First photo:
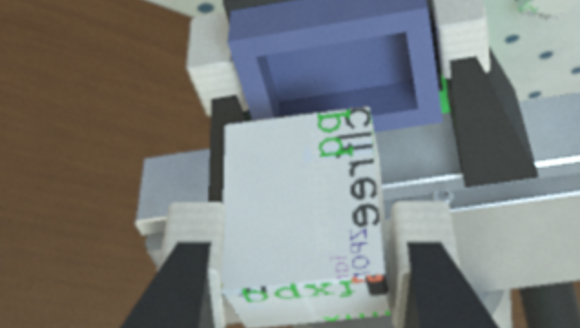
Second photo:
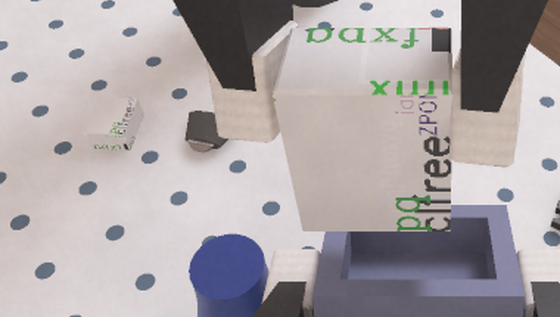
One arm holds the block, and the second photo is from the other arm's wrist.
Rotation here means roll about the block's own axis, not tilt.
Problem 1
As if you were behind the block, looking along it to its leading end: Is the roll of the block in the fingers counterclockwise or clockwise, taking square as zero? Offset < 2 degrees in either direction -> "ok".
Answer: counterclockwise
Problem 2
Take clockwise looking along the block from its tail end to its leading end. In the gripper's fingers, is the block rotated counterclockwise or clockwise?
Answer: counterclockwise
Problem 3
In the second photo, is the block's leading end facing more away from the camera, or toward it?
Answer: away
